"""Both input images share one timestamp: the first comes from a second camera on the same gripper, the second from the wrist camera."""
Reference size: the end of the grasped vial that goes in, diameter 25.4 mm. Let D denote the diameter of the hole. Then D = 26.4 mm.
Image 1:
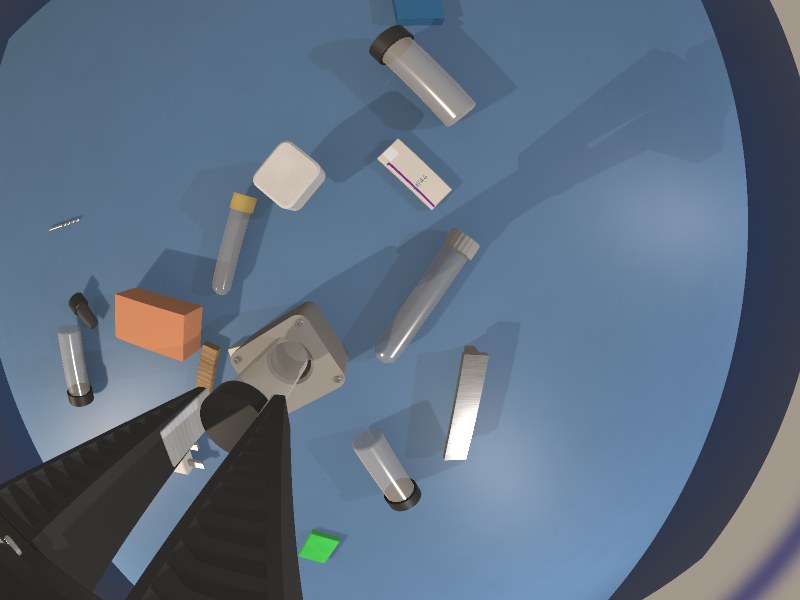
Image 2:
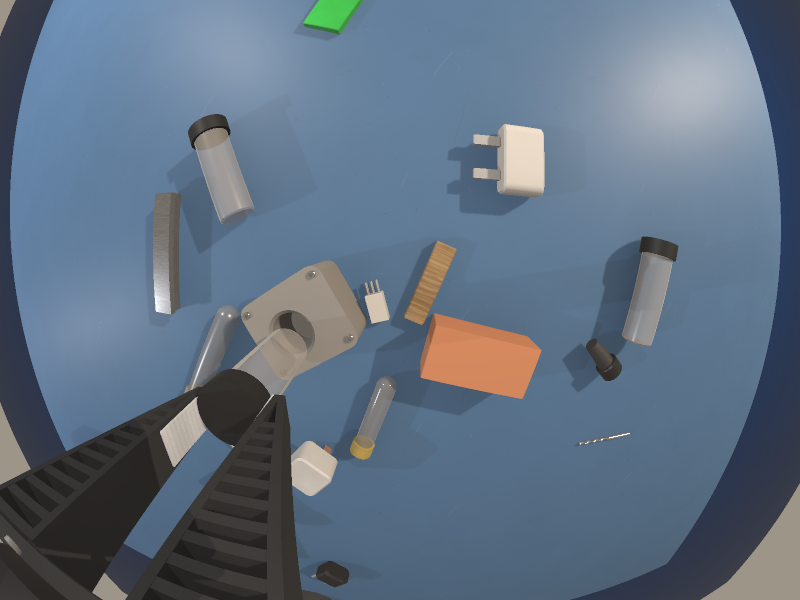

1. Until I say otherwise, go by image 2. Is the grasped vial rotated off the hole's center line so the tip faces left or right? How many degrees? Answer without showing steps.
Left, 4 degrees
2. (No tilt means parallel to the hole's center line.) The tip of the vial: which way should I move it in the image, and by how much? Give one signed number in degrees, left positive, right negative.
-4°
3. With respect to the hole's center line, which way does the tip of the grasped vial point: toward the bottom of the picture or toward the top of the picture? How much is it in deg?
0 degrees
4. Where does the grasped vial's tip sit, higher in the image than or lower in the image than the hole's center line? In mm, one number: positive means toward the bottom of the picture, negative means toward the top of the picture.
6.6
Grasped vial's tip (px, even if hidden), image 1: (287, 356)
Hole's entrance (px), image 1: (289, 362)
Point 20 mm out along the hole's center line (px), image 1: (281, 376)
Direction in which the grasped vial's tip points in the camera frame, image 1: [-0.01, -0.21, 0.98]
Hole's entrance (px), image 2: (291, 334)
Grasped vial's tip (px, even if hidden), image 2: (286, 348)
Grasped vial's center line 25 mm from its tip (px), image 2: (272, 365)
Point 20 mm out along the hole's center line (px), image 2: (278, 346)
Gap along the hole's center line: 6.2 mm
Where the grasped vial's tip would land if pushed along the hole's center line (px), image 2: (290, 345)
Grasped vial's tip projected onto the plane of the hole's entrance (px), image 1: (290, 352)
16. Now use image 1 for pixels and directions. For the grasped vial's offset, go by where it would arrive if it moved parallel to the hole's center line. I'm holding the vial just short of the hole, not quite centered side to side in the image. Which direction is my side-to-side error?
Rightward.
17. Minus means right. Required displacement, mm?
1.0 mm
